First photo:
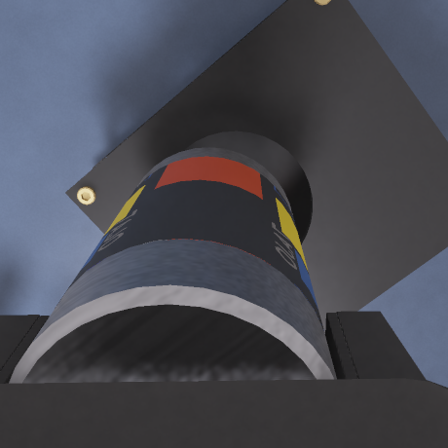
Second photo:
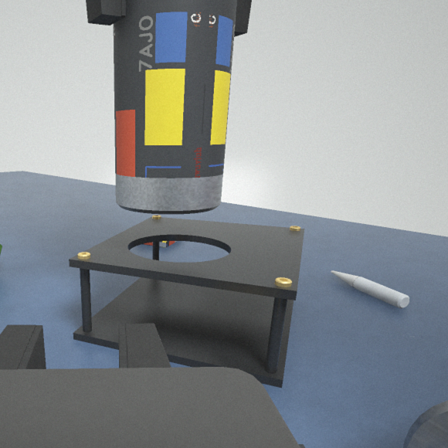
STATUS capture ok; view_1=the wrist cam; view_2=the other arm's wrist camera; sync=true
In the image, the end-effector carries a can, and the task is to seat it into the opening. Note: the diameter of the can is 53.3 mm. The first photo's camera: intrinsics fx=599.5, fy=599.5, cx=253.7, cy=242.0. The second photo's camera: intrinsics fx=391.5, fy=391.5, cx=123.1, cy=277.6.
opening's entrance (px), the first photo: [235, 208]
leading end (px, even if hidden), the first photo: [210, 228]
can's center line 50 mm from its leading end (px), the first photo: [200, 292]
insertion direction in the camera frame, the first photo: [-0.02, -0.33, 0.94]
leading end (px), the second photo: [167, 205]
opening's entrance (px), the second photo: [178, 246]
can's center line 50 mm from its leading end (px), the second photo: [170, 98]
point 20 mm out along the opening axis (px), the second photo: [180, 209]
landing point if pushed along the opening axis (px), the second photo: [166, 248]
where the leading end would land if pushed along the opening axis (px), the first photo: [213, 208]

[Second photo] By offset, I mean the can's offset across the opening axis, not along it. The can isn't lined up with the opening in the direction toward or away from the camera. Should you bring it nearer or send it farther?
Farther
